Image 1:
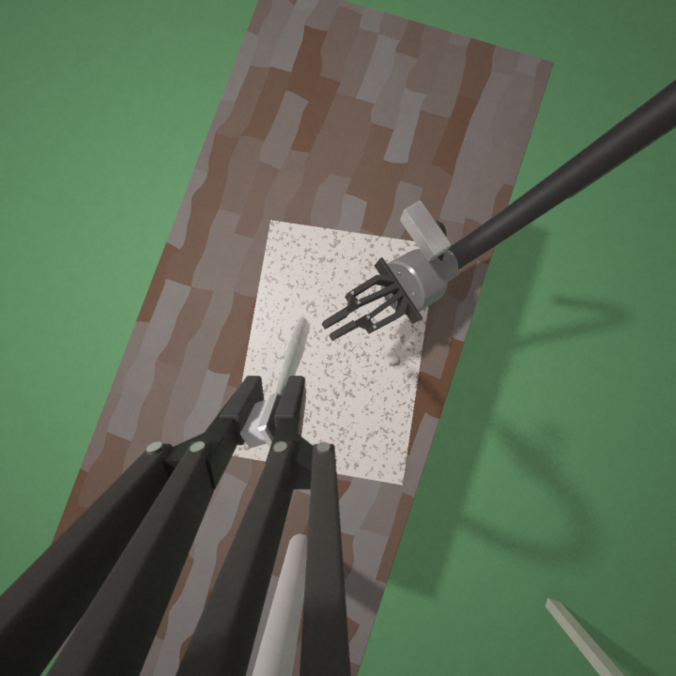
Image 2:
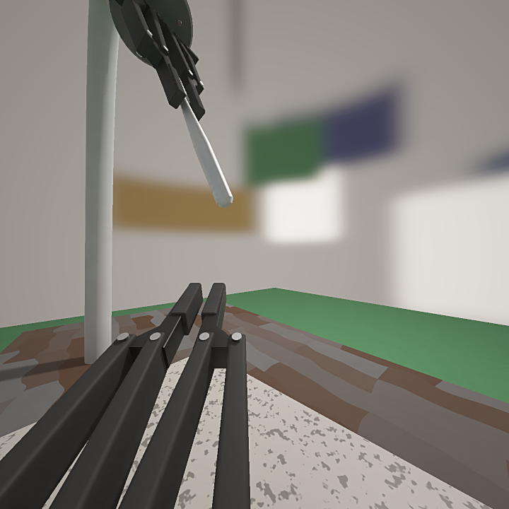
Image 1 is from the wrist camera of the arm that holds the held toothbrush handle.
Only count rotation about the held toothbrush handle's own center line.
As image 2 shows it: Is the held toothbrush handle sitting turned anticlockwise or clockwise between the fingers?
clockwise

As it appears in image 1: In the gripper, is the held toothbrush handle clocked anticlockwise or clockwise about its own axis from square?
anticlockwise
